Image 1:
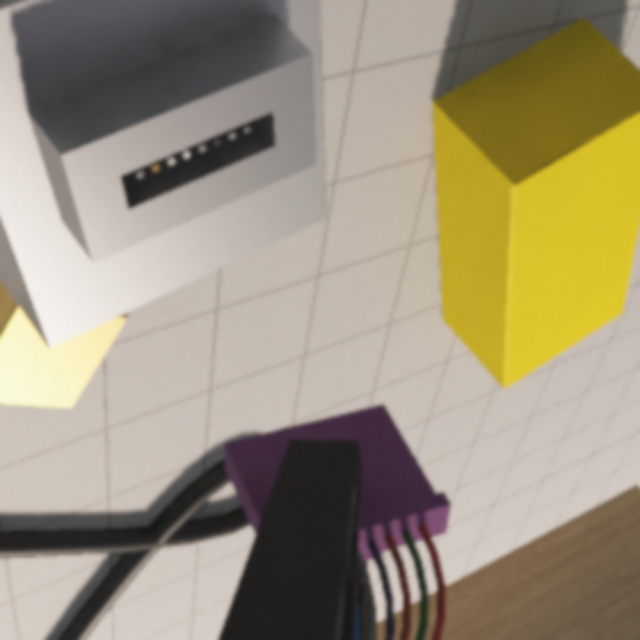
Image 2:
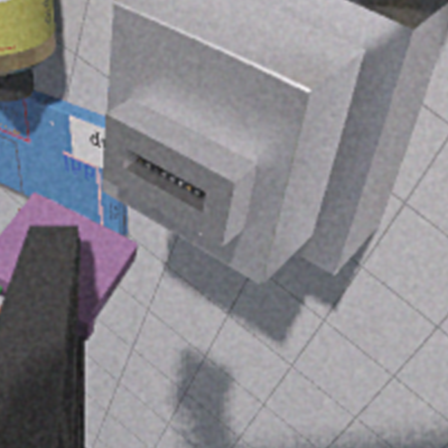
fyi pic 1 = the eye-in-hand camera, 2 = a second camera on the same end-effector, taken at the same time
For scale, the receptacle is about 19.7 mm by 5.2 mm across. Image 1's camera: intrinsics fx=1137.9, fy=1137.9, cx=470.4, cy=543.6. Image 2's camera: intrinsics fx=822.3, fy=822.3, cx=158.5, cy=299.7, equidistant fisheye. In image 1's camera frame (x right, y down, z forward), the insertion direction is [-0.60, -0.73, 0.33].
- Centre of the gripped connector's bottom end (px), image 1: (304, 434)
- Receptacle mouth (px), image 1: (201, 160)
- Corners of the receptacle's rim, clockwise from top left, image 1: (120, 175), (273, 111), (276, 145), (128, 210)
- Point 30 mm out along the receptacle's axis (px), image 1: (347, 334)
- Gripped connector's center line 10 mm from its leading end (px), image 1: (337, 497)
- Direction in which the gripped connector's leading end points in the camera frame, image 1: [-0.43, -0.74, 0.52]
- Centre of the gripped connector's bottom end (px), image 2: (85, 224)
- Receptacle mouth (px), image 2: (163, 179)
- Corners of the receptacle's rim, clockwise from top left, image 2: (125, 148), (206, 192), (202, 212), (124, 168)
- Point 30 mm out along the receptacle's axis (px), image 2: (59, 258)
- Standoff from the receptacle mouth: 30.9 mm
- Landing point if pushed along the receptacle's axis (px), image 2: (198, 142)
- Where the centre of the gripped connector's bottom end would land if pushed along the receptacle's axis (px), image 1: (167, 259)
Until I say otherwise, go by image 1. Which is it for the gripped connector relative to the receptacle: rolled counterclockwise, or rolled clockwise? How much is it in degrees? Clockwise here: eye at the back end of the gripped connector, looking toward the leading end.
7.3° clockwise
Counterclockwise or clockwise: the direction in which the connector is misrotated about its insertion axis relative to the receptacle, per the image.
clockwise
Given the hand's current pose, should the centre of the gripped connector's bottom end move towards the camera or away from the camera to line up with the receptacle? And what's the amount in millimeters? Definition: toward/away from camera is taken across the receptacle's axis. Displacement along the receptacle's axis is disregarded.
9.6 mm towards
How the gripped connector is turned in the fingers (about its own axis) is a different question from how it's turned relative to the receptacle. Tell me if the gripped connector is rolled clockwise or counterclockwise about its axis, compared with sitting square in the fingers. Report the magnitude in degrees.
7.3° clockwise
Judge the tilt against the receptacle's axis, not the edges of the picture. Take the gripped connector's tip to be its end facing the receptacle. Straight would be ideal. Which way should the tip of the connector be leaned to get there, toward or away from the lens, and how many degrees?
Toward the lens, 11.9°
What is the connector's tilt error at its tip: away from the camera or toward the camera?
The tip is off by 11.9° away from the camera.
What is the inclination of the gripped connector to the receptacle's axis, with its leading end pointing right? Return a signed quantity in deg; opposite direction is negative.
+7.5
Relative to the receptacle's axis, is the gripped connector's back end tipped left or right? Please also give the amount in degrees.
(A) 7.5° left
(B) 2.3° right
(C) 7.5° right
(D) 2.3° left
A
